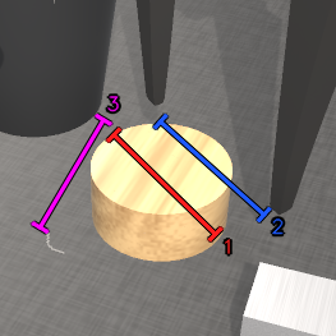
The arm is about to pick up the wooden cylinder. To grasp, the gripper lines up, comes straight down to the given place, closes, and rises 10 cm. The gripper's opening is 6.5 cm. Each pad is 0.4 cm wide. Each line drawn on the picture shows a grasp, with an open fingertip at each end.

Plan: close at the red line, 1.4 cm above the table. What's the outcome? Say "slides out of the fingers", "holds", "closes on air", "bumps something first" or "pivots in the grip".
holds
